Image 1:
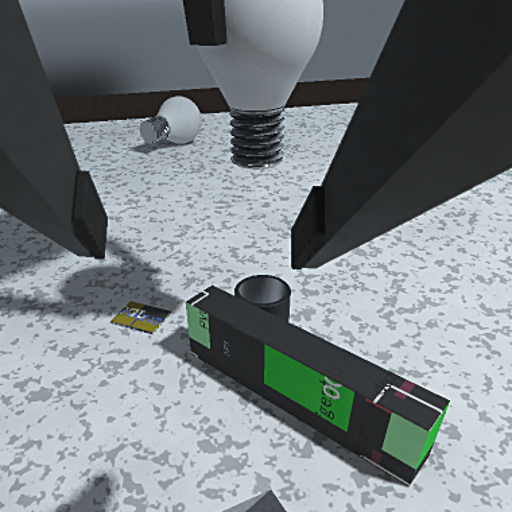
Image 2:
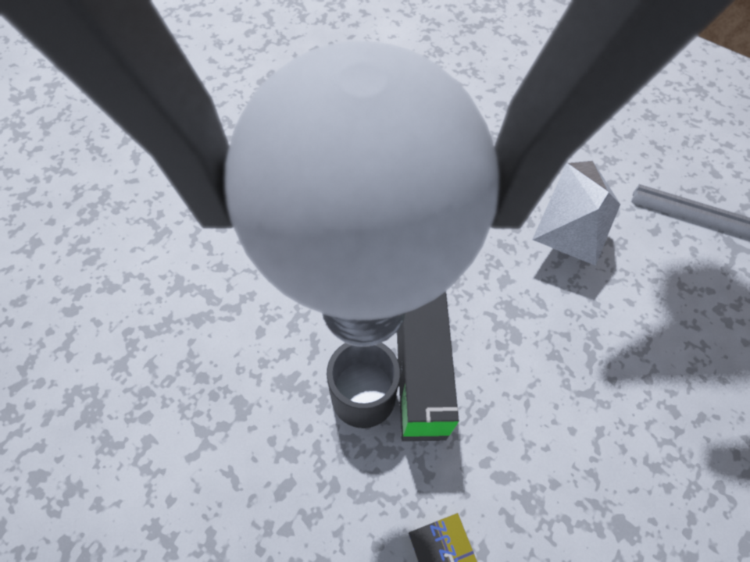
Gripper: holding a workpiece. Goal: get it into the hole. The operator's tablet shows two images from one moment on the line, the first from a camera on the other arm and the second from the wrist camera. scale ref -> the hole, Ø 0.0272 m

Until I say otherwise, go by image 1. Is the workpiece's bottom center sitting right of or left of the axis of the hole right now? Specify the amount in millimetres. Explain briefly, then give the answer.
Bottom at x=257, y=160, hole at x=262, y=289
Gap along the axis ≈ 73.5 mm
Pushed straight in, it lands at x=256, y=286
Its miss has a component of 6.6 px left
Scale that way ≈ 1.73 px/mm
Offset = 6.6 / 1.73 = 3.8 mm
So: Left, 3.8 mm
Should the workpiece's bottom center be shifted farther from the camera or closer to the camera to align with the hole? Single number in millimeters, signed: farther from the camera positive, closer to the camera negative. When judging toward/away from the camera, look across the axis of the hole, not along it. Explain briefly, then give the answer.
Image 1: bottom at x=257, y=160, hole at x=262, y=289
Image 2: bottom at x=363, y=308, hole at x=363, y=372
Let g be the gap along the axis, d the offset away from image 1's camera, and s the offset to the right in image 1
s ≈ -3.8 mm
In image 1 it looks 62.4 mm out along the axis: 0.83 g + 0.56 d = 62.4
In image 2 it looks 19.0 mm out along the axis: 0.32 g - 0.6 d + 0.74 s = 19.0
Solving: g = 73.3 mm, d = 2.8 mm
So: -2.8
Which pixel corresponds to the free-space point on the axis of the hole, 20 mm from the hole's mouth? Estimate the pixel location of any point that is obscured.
x=263, y=259
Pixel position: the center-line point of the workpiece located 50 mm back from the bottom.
x=256, y=41
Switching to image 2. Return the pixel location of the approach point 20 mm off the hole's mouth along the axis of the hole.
x=363, y=355
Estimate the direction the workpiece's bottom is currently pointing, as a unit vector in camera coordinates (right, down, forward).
[-0.02, 0.46, 0.89]
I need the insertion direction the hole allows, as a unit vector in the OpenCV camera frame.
[-0.02, 0.47, 0.88]
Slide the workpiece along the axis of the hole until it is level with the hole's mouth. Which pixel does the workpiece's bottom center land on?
x=363, y=382
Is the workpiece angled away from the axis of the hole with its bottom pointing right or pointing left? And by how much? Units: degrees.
0 degrees
